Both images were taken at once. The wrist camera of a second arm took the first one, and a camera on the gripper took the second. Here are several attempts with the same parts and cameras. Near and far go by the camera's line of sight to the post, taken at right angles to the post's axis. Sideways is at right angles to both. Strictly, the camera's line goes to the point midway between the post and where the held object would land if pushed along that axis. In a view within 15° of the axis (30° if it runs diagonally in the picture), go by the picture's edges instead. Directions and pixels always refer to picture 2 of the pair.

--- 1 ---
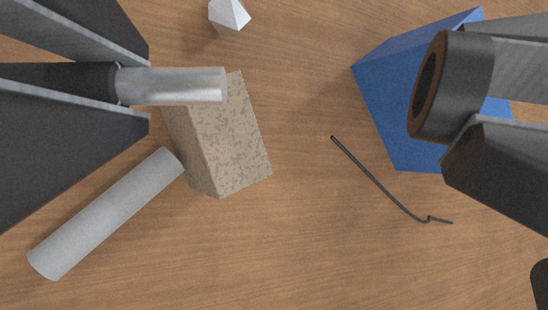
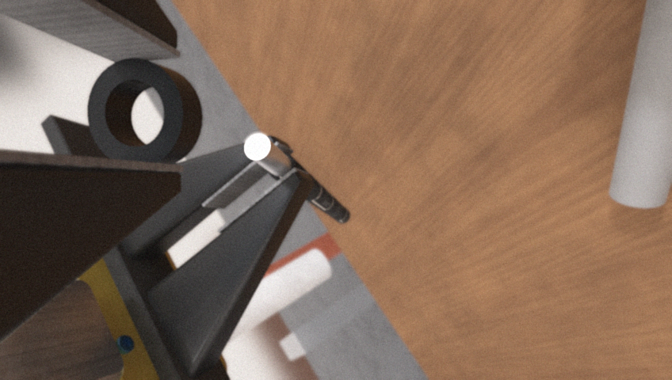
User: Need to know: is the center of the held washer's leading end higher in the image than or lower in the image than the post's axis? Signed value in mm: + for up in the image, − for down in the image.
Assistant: -5

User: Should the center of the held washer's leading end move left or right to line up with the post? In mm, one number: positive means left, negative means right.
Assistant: -4

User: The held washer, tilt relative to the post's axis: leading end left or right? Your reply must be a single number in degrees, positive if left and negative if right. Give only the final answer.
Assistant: -0.5

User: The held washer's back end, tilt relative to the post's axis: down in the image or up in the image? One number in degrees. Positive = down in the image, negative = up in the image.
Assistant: 16.2

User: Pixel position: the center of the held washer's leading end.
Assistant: [158, 117]

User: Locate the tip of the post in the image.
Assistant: [257, 146]

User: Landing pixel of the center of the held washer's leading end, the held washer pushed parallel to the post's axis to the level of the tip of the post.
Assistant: [239, 166]

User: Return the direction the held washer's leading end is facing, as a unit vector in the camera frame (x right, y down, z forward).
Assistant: [0.19, -0.08, 0.98]

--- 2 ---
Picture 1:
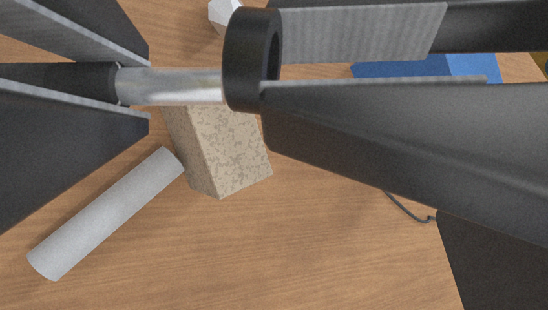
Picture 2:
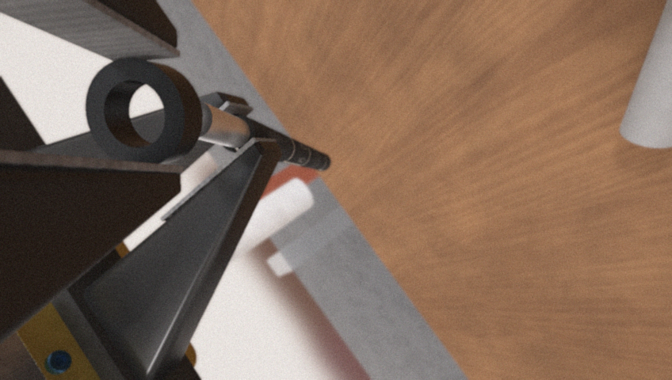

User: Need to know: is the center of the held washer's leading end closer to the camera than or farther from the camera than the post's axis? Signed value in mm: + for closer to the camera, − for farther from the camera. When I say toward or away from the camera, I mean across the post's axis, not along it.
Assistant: -5

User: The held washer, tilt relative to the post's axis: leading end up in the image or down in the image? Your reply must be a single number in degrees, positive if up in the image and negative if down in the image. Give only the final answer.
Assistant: 10.4

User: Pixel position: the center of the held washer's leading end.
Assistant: [157, 114]

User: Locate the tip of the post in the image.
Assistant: [194, 118]

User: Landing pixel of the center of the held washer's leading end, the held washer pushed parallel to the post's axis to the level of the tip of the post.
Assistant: [167, 117]

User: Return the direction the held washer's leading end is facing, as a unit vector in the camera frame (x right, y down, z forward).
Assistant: [0.15, -0.20, 0.97]

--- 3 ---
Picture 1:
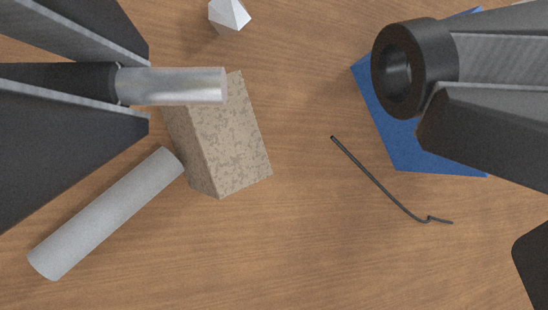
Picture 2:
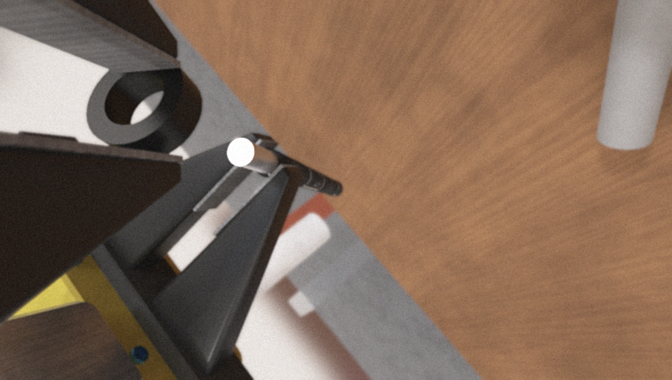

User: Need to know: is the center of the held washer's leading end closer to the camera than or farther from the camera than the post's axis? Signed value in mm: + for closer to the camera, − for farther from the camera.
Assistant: -2

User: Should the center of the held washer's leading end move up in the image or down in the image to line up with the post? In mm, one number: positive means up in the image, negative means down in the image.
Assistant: 0

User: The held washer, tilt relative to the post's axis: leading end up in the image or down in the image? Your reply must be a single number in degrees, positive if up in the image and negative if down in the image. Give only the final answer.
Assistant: -15.0

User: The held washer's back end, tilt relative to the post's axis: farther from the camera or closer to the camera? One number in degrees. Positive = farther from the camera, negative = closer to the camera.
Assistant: 8.5

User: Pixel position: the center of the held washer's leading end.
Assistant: [158, 116]

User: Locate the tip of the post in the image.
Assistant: [240, 152]

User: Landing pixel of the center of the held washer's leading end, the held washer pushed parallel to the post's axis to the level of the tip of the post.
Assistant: [235, 147]

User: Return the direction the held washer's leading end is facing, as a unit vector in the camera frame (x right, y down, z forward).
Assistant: [0.21, 0.36, 0.91]

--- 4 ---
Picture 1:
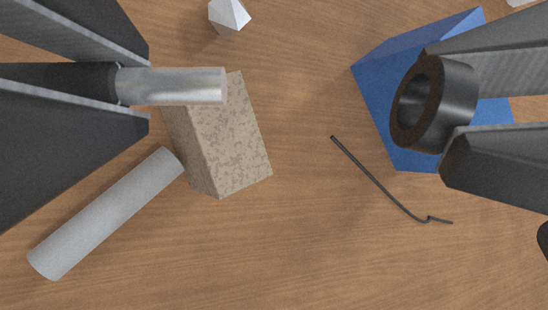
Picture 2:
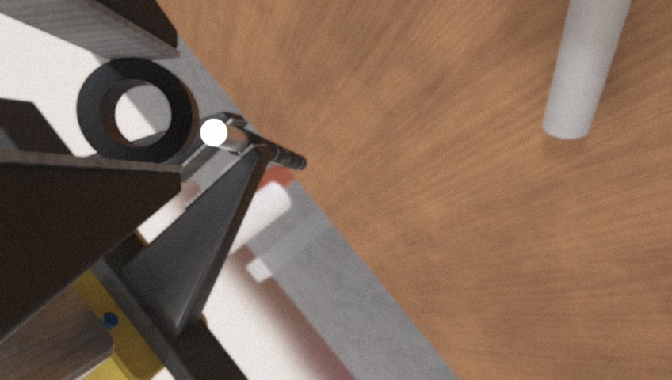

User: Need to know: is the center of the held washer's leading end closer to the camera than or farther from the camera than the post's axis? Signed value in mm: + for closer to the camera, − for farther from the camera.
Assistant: 3

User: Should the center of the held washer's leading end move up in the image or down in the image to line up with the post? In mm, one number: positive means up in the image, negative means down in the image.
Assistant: 1

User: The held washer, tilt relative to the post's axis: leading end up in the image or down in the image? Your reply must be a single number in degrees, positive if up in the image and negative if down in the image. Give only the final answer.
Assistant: 0.9

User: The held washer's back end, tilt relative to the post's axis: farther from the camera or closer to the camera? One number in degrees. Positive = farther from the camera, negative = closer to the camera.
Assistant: -14.4

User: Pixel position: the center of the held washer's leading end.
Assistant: [148, 116]

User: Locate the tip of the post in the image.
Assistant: [213, 132]

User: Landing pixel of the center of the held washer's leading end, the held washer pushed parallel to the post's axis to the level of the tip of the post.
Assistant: [221, 140]

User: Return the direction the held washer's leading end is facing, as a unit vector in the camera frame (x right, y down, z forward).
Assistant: [-0.15, -0.10, 0.98]

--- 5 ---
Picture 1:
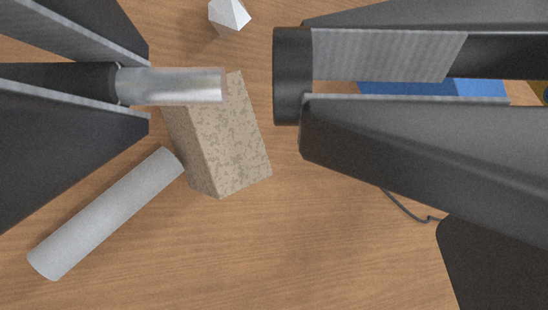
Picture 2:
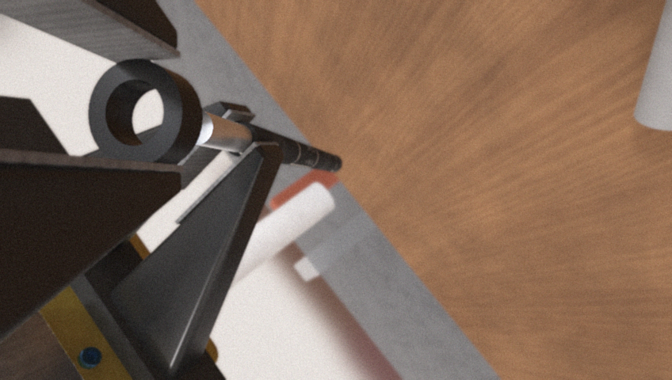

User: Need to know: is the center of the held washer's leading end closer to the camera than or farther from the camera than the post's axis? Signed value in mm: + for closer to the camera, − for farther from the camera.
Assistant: -1

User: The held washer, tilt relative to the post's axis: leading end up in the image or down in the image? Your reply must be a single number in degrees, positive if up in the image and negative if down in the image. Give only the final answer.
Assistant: 0.0

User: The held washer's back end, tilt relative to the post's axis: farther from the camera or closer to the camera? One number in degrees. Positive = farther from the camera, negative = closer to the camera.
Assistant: 0.0

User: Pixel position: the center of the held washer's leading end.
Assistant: [159, 119]

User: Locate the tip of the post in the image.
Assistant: [196, 127]

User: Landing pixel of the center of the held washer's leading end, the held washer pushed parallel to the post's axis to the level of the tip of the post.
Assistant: [189, 126]

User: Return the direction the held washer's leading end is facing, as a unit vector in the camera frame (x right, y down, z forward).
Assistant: [0.20, -0.01, 0.98]
